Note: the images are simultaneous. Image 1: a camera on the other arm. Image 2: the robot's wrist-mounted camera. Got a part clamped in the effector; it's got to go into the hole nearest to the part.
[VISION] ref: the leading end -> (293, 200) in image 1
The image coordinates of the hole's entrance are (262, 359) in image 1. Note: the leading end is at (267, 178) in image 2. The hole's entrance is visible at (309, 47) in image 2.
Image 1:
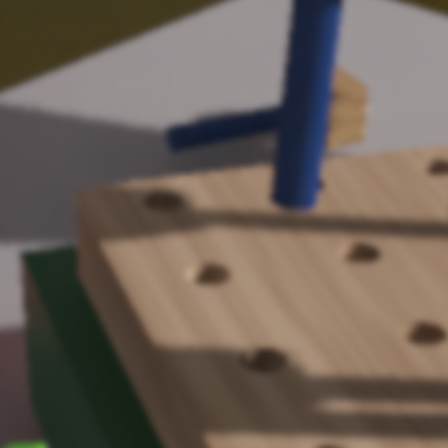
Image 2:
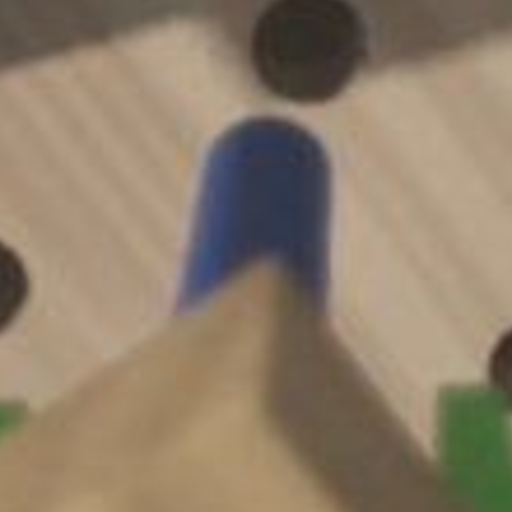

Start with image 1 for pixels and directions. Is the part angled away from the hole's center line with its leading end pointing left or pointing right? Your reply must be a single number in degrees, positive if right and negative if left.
-4.0
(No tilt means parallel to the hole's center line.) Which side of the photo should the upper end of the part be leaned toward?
The left.
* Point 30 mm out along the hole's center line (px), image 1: (269, 186)
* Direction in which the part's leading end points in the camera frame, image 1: [-0.12, 0.80, 0.59]
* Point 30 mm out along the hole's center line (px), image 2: (335, 175)
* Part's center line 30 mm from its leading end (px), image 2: (242, 395)
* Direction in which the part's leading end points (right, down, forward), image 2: [0.01, -0.42, 0.91]
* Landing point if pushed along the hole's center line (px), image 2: (255, 58)
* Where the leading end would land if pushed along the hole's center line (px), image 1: (285, 361)
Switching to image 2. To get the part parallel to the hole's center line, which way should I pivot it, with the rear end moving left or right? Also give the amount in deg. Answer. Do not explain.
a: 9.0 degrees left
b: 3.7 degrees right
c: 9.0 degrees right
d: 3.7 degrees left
b
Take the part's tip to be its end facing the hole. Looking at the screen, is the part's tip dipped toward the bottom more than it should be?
No
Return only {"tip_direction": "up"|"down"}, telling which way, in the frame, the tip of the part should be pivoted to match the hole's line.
{"tip_direction": "down"}
